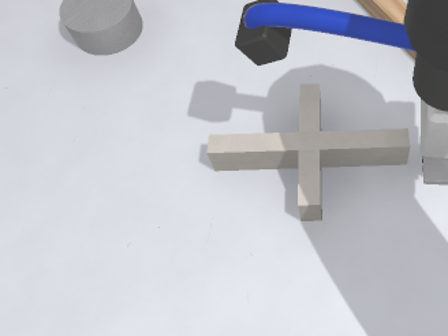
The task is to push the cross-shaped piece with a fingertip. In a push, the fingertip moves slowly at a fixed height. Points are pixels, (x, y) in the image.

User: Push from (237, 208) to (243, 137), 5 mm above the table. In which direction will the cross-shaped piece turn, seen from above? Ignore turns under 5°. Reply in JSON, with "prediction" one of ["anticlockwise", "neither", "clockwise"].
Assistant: {"prediction": "clockwise"}
